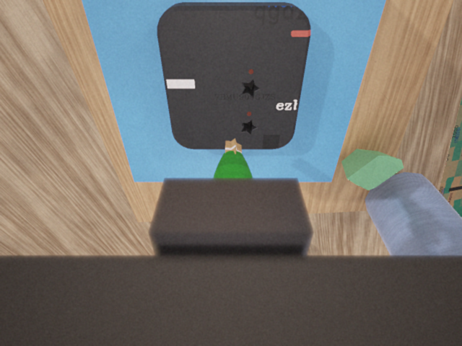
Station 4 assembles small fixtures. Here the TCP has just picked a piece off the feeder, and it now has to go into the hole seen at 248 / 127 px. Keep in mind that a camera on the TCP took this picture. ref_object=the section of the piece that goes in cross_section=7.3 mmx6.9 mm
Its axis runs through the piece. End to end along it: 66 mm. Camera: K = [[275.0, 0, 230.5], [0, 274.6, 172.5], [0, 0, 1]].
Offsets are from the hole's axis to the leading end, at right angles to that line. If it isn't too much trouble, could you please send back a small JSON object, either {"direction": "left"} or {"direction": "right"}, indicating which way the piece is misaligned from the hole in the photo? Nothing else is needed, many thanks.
{"direction": "left"}
